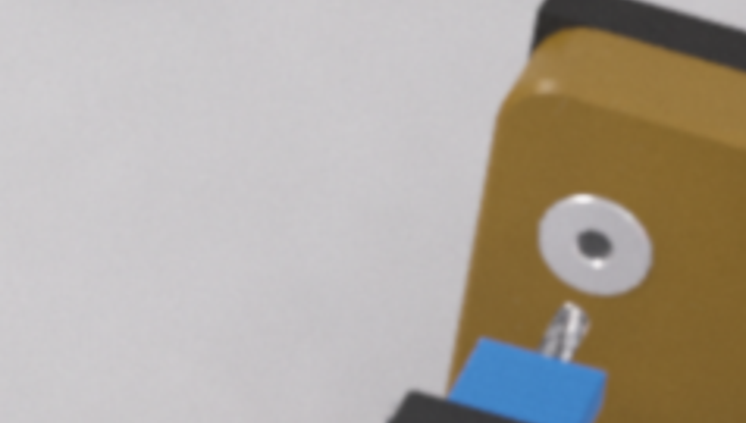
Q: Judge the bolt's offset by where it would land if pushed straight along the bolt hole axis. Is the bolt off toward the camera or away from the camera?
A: toward the camera
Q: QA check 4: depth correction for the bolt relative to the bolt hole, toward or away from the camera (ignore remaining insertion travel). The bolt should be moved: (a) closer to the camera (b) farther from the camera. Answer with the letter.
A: b
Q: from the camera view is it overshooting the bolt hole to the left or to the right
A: to the right
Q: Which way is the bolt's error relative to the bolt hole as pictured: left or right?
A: Right
